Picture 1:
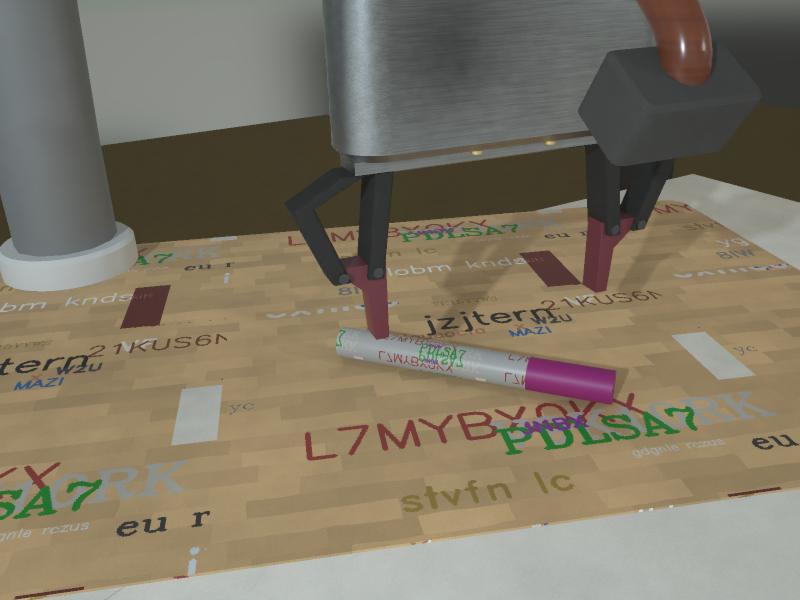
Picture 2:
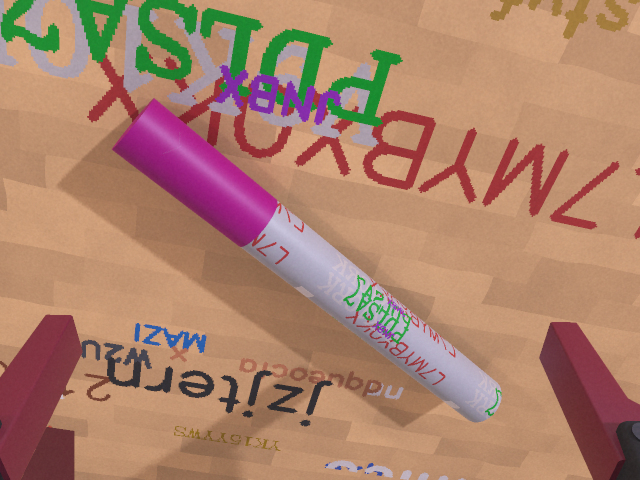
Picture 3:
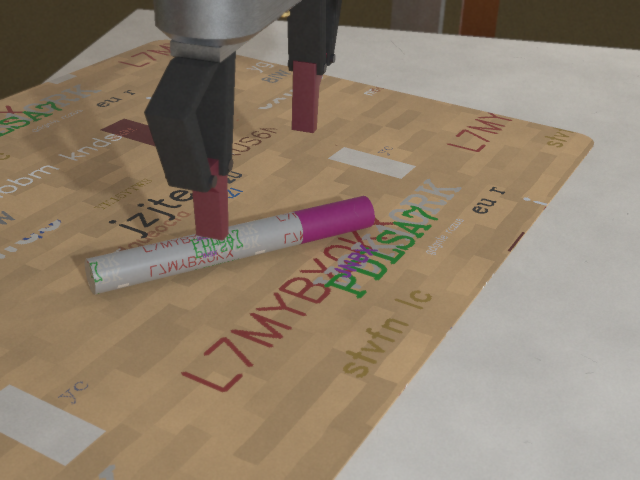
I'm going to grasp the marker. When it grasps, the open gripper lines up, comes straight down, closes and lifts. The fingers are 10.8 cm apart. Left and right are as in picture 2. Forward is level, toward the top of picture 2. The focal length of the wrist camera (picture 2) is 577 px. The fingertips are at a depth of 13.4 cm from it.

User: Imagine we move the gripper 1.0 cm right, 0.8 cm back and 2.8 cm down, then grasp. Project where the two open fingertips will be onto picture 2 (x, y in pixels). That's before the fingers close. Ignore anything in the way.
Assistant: (156, 287) and (543, 293)

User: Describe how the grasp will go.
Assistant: It slips out of the fingers as they lift.

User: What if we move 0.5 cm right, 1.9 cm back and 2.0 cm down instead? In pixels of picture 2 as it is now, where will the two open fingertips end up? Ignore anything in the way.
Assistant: (136, 336) and (524, 342)

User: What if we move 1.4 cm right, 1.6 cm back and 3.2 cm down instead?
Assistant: (175, 299) and (543, 304)

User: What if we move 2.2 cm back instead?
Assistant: (98, 399) and (525, 404)

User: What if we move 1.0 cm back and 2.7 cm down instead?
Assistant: (120, 293) and (505, 299)

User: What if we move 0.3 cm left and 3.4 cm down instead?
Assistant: (111, 249) and (496, 255)
